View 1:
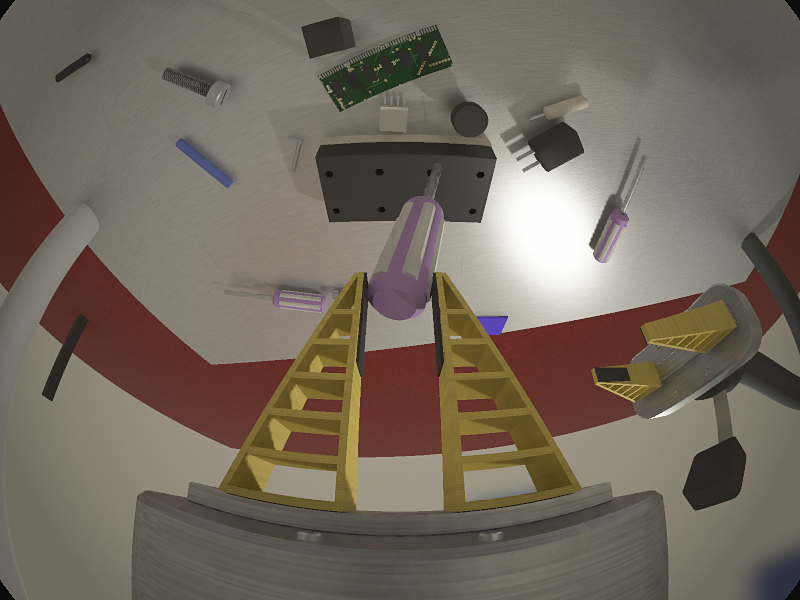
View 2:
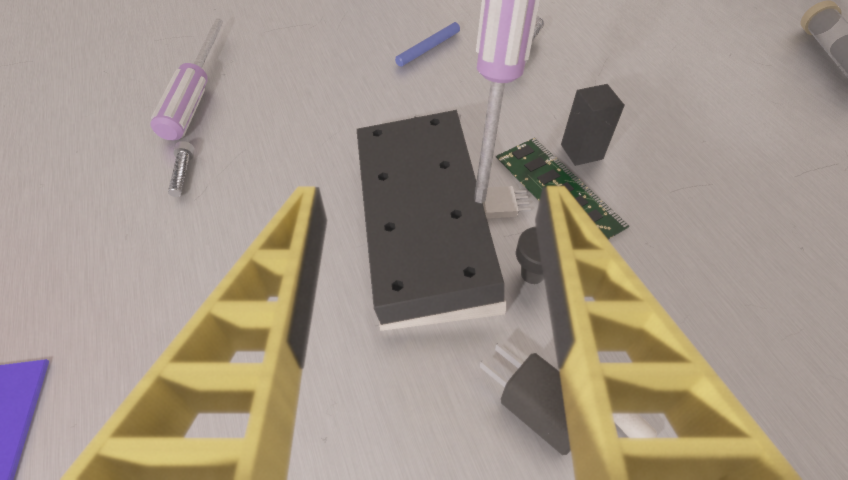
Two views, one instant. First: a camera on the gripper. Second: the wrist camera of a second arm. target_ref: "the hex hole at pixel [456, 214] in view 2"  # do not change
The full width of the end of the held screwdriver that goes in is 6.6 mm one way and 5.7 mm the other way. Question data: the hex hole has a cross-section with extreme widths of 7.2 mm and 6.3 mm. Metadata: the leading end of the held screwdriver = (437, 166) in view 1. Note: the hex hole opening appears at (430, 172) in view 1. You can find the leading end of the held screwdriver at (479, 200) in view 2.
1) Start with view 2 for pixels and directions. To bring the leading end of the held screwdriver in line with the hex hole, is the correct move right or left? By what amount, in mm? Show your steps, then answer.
Tip at (479, 200), hex hole at (456, 214)
Gap along the axis ≈ 12.6 mm
Pushed straight in, it lands at (480, 214)
Its miss has a component of 24.3 px right
Scale that way ≈ 1.76 px/mm
Offset = 24.3 / 1.76 = 13.8 mm
=> left, 13.8 mm
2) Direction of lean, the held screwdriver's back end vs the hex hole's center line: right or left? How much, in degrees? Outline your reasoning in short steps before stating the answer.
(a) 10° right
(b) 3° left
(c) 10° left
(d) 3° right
Tip at (479, 200)
50 mm back along its center line: (492, 118)
If it were straight, that would be at (476, 133)
The difference has a component of 18.4 px right
At about 2.1 px/mm, that's 18.4 / 2.1 = 8.8 mm
Its back end leans asin(8.8 / 50) = 10° that way, so its tip points left
=> a
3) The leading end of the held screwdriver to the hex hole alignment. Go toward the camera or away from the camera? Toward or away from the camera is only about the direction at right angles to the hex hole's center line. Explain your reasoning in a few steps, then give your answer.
View 2: tip at (479, 200), hex hole at (456, 214)
View 1: tip at (437, 166), hex hole at (430, 172)
Let g be the gap along the axis, d the offset away from view 2's camera, and s the offset to the right in view 2
s ≈ 13.8 mm
In view 2 it looks 6.2 mm out along the axis: 0.61 g + 0.79 d - 0.03 s = 6.2
In view 1 it looks -3.7 mm out along the axis: 0.55 g - 0.25 d - 0.8 s = -3.7
Solving: g = 12.7 mm, d = -1.4 mm
=> away
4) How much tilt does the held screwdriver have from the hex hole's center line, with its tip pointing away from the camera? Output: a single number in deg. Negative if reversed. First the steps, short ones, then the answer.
Tip at (479, 200)
50 mm back along its center line: (492, 118)
If it were straight, that would be at (476, 133)
The difference has a component of 16.8 px away from the camera
At about 1.45 px/mm, that's 16.8 / 1.45 = 11.6 mm
Its back end leans asin(11.6 / 50) = 13° that way, so its tip points toward the camera
=> -13
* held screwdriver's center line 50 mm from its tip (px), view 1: (428, 194)
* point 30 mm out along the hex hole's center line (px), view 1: (434, 195)
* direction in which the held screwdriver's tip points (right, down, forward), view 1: [0.21, -0.69, 0.69]
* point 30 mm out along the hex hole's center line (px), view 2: (452, 179)
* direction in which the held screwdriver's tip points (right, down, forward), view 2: [-0.06, 0.75, 0.65]
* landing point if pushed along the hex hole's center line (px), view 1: (436, 158)
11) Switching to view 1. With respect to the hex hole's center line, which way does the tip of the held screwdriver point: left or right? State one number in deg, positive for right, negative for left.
9
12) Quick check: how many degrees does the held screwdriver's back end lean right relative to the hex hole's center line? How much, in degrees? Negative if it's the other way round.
-9
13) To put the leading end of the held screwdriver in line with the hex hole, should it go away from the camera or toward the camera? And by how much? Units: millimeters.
away, 12.6 mm
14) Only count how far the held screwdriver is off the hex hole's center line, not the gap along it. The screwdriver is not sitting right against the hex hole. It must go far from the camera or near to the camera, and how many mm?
Far from the camera, by 12.6 mm.
